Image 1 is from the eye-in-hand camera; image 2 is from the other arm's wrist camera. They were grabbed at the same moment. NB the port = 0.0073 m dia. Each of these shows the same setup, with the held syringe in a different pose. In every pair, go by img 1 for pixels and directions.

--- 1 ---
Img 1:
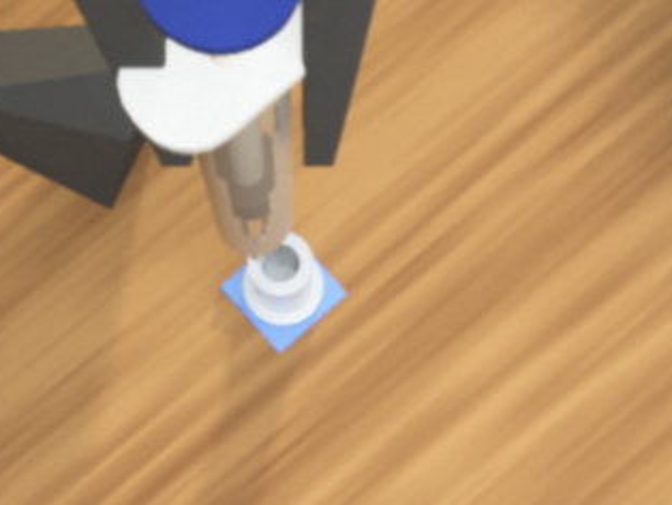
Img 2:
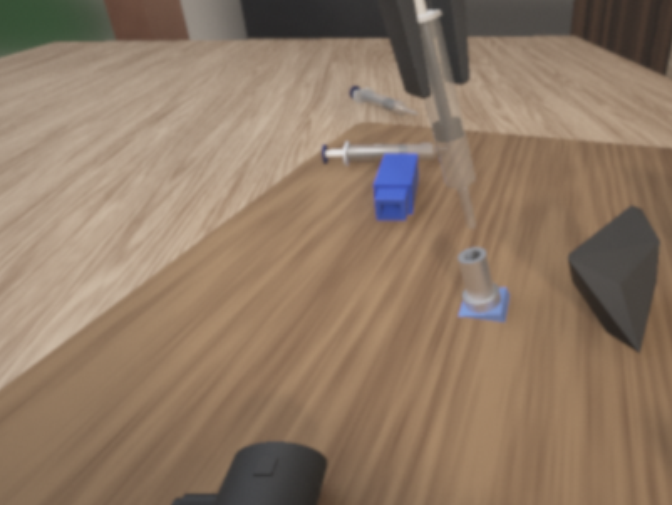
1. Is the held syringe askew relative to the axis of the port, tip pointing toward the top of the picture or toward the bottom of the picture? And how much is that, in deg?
0°
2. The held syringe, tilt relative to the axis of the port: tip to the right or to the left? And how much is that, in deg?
1° left
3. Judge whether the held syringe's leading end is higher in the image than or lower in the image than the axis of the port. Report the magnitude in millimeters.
0.7 mm lower
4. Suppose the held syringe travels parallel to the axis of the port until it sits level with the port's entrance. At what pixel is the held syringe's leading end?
(261, 267)
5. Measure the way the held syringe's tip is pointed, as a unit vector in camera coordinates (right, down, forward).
[-0.01, 0.08, 1.00]

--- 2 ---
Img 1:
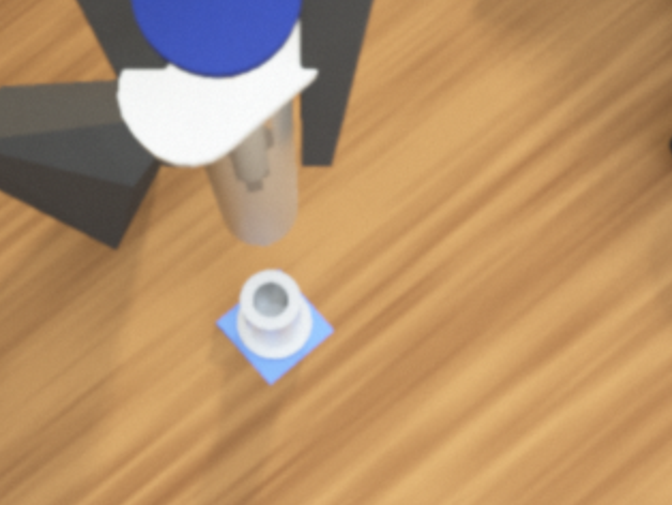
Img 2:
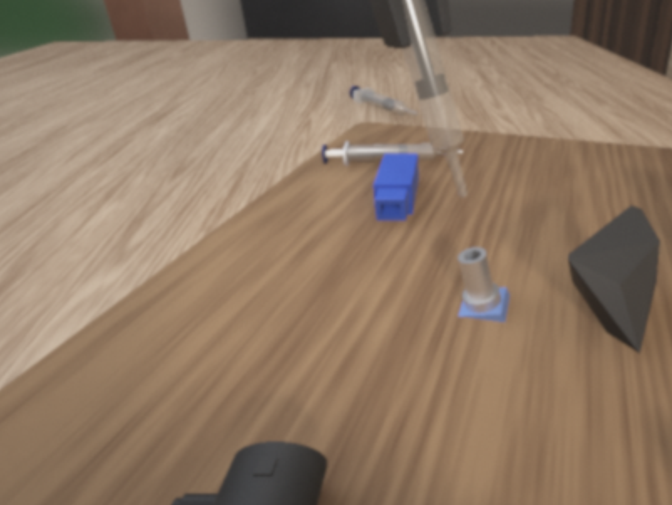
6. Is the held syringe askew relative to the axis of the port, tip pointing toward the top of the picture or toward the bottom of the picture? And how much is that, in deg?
6° up
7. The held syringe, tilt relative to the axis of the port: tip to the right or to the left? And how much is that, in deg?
0°
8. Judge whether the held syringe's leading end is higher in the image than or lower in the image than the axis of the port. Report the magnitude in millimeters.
4.0 mm higher
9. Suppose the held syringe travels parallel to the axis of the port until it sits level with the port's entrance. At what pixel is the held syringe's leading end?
(271, 280)
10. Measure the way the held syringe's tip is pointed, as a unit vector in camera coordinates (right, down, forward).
[0.00, 0.03, 1.00]

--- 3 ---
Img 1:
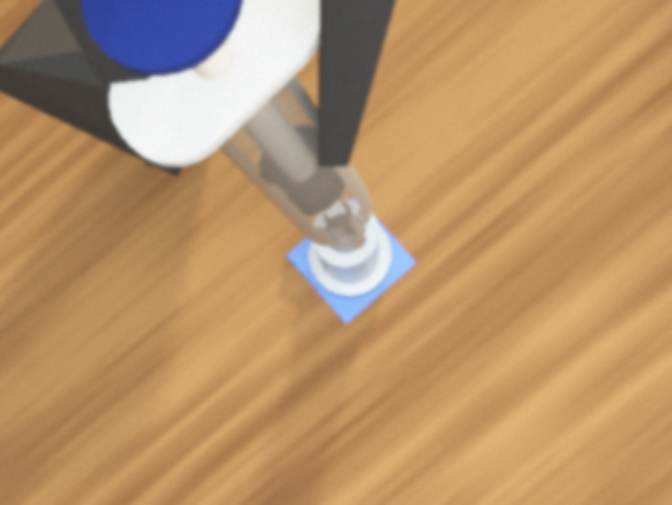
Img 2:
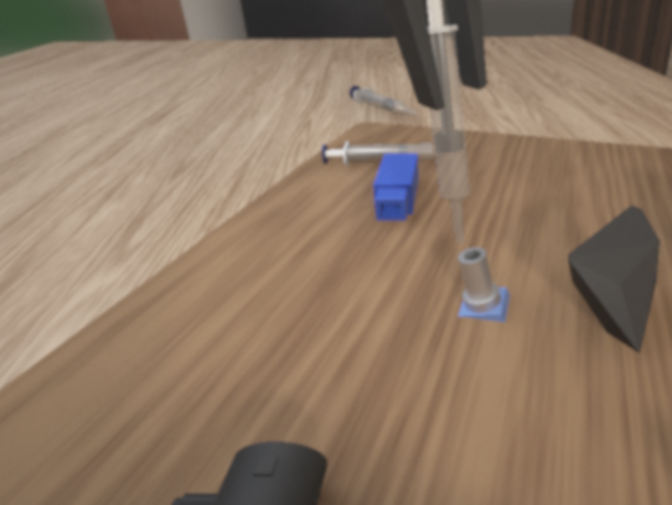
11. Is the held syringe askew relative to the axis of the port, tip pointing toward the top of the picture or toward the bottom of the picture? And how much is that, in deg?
1° down
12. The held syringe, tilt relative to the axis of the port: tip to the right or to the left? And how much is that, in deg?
8° right
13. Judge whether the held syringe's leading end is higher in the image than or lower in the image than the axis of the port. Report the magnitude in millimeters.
2.6 mm lower
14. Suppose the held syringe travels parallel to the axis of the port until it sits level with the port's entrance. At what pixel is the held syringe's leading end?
(358, 247)
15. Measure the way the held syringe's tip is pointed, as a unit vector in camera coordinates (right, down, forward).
[0.21, 0.05, 0.98]

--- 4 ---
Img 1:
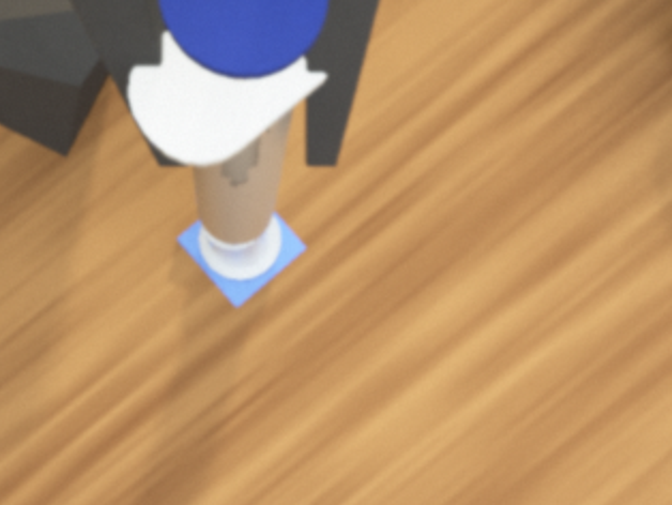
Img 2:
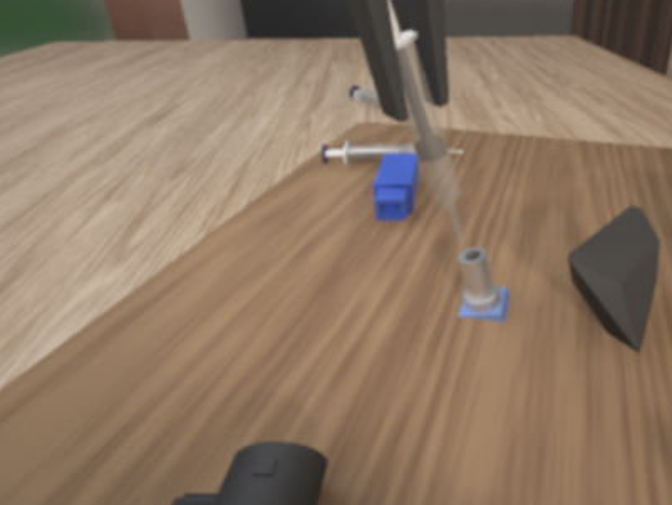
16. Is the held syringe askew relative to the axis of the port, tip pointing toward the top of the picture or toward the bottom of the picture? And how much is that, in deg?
0°
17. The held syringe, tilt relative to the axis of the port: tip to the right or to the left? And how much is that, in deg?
4° left
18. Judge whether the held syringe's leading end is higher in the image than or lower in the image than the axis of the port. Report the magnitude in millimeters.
4.7 mm lower
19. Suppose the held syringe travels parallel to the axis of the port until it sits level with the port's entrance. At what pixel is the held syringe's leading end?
(236, 242)
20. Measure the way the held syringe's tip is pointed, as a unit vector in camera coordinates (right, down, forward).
[-0.08, 0.03, 1.00]

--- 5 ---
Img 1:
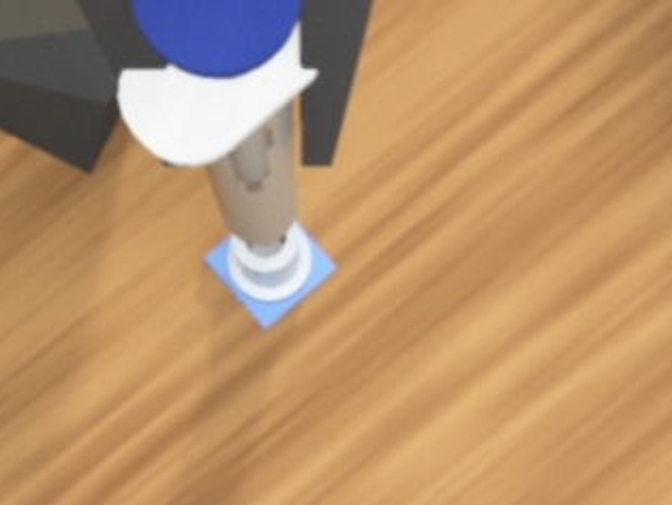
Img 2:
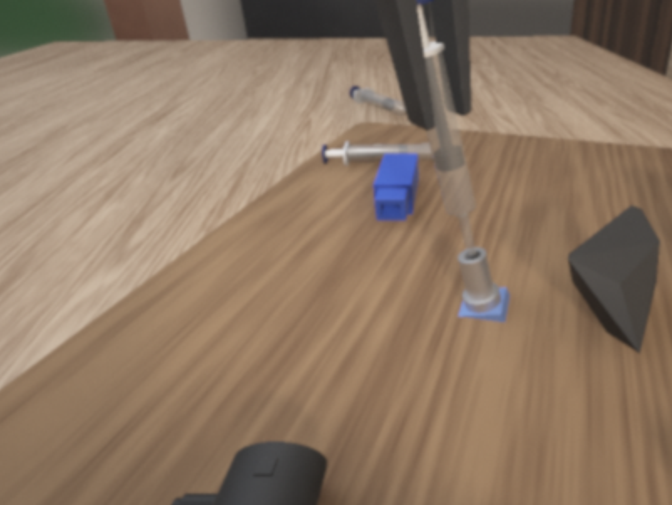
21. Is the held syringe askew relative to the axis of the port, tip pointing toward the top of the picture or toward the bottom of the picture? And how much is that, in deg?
0°
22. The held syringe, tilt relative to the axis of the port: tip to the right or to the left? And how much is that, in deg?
0°
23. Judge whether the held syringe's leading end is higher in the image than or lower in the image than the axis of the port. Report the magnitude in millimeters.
0.0 mm
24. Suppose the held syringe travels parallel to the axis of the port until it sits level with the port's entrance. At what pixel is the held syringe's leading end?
(265, 237)
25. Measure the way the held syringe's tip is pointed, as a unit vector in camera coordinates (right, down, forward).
[0.00, 0.03, 1.00]
